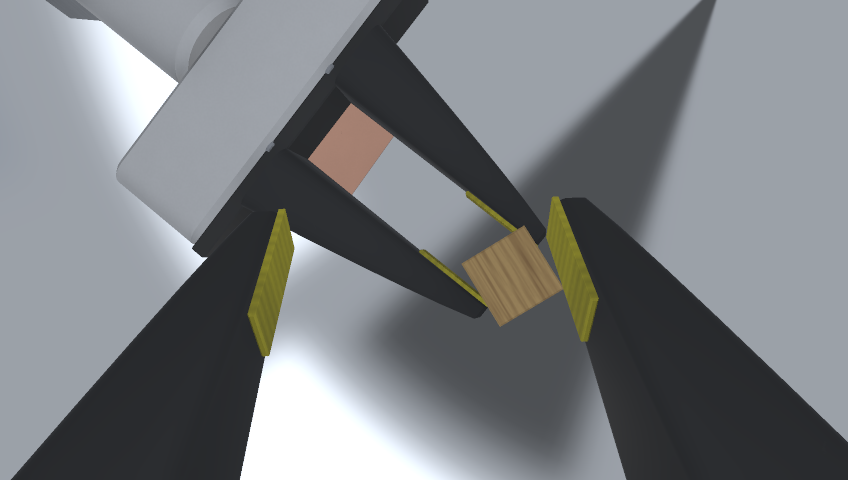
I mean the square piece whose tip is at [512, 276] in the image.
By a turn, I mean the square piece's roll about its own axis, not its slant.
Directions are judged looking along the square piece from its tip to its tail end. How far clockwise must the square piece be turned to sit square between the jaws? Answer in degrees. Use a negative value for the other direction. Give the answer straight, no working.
-20.0

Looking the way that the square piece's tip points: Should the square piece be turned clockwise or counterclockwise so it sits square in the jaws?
clockwise

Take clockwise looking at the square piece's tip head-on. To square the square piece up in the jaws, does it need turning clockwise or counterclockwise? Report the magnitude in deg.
counterclockwise, 20.0 degrees

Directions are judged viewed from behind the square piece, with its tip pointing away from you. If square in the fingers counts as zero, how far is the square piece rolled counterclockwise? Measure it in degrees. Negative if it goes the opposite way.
20.0
